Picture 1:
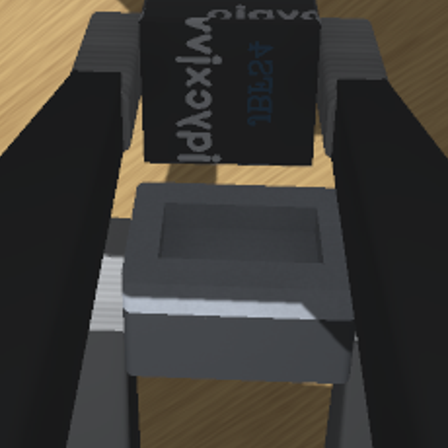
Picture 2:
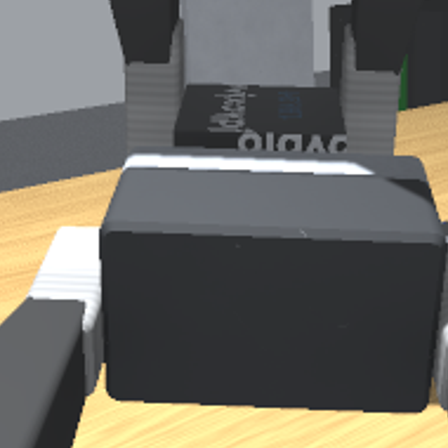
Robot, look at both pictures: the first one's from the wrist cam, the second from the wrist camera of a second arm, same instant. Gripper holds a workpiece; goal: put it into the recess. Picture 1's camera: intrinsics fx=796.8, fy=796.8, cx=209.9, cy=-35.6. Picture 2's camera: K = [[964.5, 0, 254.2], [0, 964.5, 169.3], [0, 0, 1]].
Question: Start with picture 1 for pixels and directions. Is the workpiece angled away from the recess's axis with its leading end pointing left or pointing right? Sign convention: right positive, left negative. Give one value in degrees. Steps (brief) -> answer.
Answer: Leading end at x=228, y=144
20 mm back along its center line: x=229, y=43
If it were straight, that would be at x=230, y=45
The difference has a component of 1.4 px left
At about 6.02 px/mm, that's 1.4 / 6.02 = 0.2 mm
Its back end leans asin(0.2 / 20) = 1° that way, so its leading end points right
So: 1

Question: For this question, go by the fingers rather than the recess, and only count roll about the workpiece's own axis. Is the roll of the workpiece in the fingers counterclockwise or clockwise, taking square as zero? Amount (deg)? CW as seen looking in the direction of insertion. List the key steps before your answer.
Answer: Across its leading end, its midline runs from x=151, y=142 to x=306, y=145
Square in the fingers, that would run from x=151, y=142 to x=306, y=145
So it's rolled about 0°
So: 0 degrees

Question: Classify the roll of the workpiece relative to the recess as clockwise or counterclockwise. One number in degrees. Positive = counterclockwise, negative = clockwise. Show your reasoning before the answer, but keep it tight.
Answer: Across its leading end, its midline runs from x=151, y=142 to x=306, y=145
Matched to the recess, that would run from x=151, y=142 to x=306, y=145
So it's rolled about 0°
So: 0

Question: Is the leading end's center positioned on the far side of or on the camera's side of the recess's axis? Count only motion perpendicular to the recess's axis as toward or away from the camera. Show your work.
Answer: Picture 1: leading end at x=228, y=144, recess at x=240, y=231
Picture 2: leading end at x=258, y=171, recess at x=272, y=234
Let g be the gap along the axis, d the offset away from picture 1's camera, and s the offset to the right in picture 1
s ≈ -2.7 mm
In picture 1 it looks 14.5 mm out along the axis: 0.73 g + 0.68 d + 0.01 s = 14.5
In picture 2 it looks 10.2 mm out along the axis: 0.47 g - 0.88 d + 0.01 s = 10.2
Solving: g = 20.5 mm, d = -0.7 mm
So: camera's side

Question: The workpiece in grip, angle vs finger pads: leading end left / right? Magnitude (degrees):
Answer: right, 1 degree

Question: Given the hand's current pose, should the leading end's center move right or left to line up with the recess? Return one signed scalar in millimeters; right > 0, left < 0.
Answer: 2.7

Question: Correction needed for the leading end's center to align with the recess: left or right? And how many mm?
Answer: right, 2.7 mm
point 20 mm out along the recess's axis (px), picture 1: x=243, y=144
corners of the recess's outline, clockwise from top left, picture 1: x=164, y=202, x=316, y=207, x=323, y=263, x=157, y=257
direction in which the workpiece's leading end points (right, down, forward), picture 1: [0.00, 0.93, 0.38]
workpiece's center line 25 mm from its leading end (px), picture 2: x=261, y=121
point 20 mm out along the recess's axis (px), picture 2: x=274, y=177
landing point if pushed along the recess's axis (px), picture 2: x=254, y=229
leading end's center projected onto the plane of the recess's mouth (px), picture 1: x=226, y=233
